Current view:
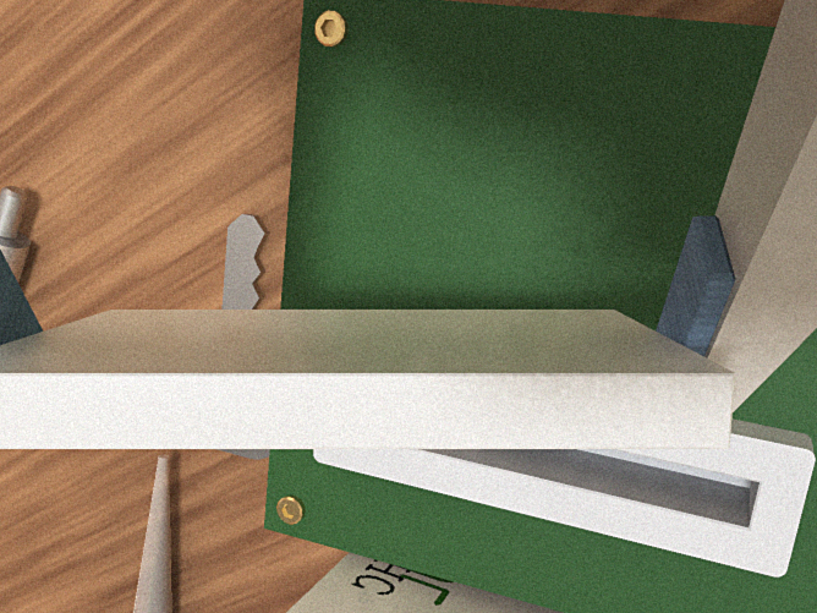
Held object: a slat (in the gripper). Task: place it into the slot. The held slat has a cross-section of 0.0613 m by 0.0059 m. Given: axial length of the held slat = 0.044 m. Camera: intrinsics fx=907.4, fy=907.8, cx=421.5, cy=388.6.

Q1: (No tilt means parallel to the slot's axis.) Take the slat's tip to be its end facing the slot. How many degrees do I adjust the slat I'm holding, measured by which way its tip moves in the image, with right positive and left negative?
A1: 20°

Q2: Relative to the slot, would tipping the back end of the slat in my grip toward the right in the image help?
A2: No

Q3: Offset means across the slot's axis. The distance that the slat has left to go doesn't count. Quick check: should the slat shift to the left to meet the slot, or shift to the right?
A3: It should shift to the right.

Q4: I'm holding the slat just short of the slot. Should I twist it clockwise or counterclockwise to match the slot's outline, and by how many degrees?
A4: Clockwise, 8 degrees.

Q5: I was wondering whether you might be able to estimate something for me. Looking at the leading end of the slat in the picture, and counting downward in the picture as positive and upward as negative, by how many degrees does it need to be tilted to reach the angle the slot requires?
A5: -3°

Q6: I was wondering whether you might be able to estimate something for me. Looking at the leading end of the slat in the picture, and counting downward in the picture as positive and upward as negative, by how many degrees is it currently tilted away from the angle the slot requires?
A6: +3°

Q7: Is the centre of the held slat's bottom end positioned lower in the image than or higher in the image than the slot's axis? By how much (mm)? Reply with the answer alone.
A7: Higher, 23 mm

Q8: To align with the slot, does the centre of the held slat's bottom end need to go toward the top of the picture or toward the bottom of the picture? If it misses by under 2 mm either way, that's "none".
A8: Down
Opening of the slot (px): (539, 456)
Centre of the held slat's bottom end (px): (363, 333)
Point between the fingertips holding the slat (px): (350, 387)
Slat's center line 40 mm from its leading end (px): (331, 400)
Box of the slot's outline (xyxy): [350, 392, 759, 528]
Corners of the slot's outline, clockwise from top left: (354, 392), (759, 483), (748, 528), (350, 433)
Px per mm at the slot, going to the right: 6.5
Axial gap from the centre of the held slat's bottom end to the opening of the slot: 28 mm
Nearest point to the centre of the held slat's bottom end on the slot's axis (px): (489, 524)
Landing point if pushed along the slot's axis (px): (437, 300)
